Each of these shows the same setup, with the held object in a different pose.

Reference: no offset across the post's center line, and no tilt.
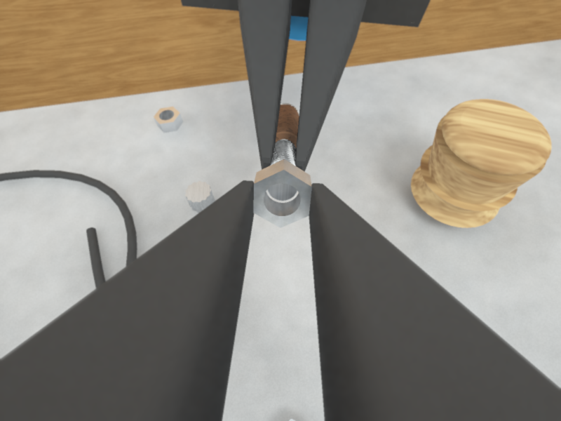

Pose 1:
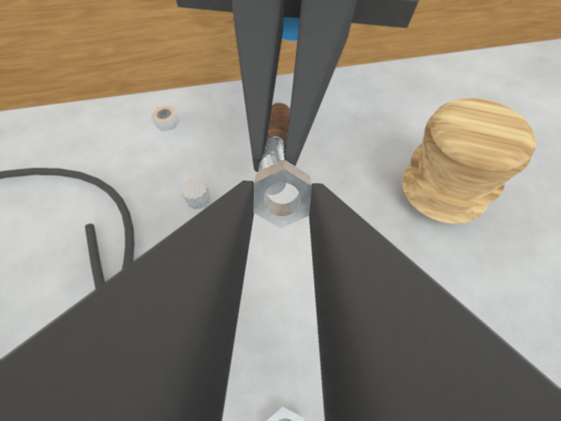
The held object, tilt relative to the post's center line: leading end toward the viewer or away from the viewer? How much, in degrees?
away, 3°
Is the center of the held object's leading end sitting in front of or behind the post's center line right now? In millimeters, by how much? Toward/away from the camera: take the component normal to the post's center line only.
in front, 0.4 mm
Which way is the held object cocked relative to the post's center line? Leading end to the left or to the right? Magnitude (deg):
0°
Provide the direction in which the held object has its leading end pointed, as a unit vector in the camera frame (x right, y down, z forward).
[0.01, -0.44, 0.90]

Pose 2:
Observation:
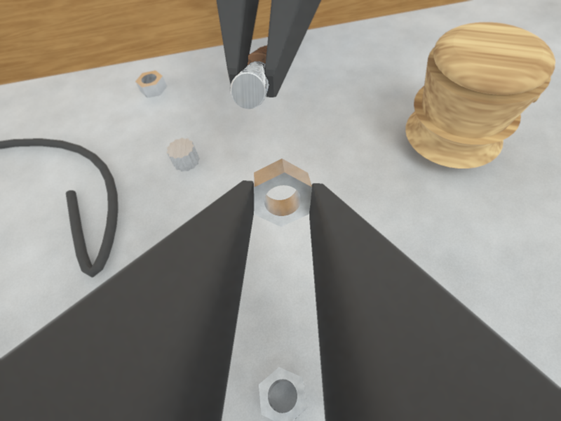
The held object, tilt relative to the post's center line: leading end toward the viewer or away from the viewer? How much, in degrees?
toward, 5°
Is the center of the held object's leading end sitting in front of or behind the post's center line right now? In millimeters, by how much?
behind, 28.8 mm
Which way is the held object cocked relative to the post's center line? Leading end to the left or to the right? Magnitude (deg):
left, 7°
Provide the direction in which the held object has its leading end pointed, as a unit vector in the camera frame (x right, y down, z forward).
[-0.08, -0.58, 0.81]

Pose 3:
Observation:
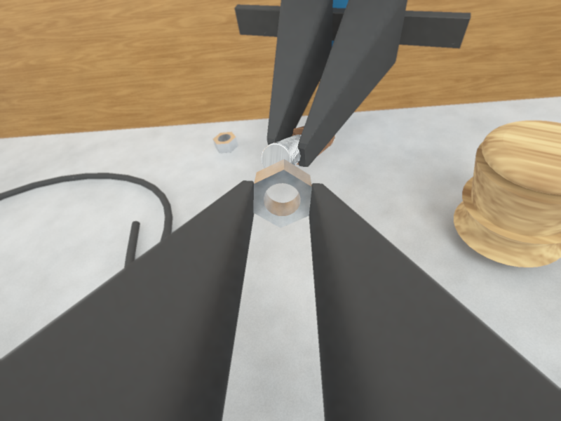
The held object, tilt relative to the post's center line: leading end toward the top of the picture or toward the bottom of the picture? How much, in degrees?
up, 11°
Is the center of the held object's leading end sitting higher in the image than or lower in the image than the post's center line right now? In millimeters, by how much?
lower, 9.5 mm
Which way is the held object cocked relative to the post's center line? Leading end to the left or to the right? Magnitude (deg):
left, 14°
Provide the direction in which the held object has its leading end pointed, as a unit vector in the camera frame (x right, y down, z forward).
[0.02, -0.48, 0.88]

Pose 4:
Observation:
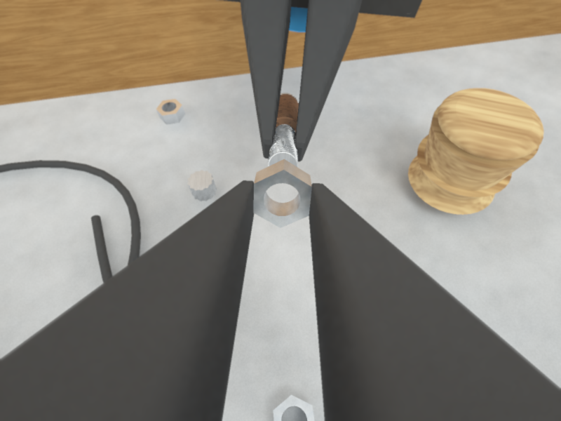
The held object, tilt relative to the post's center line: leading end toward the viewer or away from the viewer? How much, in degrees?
0°
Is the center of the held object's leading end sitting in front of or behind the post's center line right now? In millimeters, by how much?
behind, 4.7 mm
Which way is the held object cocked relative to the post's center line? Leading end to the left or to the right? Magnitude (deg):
0°
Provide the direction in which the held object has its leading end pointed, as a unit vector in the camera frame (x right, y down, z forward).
[0.02, -0.48, 0.88]
